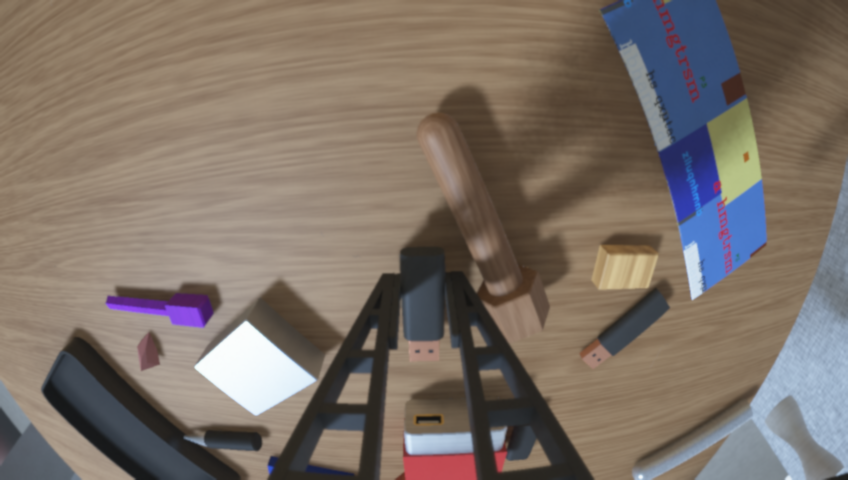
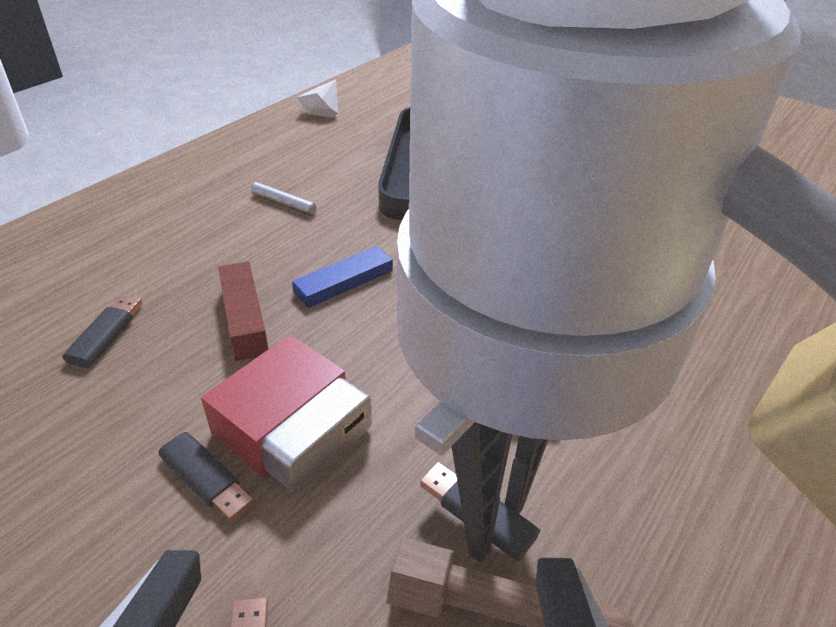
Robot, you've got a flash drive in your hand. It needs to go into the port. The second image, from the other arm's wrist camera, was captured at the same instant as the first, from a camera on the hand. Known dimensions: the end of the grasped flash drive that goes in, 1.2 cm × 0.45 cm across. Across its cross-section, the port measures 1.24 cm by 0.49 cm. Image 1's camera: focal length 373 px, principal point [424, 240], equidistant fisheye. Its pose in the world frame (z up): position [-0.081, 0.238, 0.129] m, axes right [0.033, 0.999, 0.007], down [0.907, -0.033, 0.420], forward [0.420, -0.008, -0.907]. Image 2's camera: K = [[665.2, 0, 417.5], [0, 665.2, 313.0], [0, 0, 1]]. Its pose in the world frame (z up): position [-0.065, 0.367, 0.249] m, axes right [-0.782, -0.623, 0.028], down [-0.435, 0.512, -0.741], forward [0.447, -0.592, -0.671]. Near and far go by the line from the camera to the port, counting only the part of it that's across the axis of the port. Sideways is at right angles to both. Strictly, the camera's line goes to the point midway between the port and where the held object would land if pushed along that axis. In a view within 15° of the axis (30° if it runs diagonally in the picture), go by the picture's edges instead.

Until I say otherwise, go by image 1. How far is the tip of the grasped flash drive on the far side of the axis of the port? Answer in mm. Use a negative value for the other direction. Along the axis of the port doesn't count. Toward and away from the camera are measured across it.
+1
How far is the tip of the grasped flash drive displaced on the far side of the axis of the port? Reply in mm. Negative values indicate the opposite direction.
+1
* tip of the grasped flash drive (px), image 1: [424, 357]
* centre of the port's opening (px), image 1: [428, 419]
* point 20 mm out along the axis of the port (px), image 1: [428, 393]
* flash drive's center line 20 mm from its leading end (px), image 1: [423, 319]
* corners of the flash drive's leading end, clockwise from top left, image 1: [409, 354], [438, 353], [439, 361], [409, 361]
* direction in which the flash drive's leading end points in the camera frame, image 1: [0.02, 0.91, 0.42]
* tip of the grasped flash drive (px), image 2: [429, 473]
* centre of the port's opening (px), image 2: [354, 423]
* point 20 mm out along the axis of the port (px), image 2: [388, 447]
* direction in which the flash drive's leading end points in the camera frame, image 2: [-0.77, -0.44, 0.46]
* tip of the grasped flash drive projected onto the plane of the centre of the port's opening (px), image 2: [356, 422]
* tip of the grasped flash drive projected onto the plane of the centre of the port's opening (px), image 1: [426, 418]
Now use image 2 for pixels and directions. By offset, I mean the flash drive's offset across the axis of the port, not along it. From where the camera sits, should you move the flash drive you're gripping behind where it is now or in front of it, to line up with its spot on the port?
In front
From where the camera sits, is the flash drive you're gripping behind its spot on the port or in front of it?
Behind
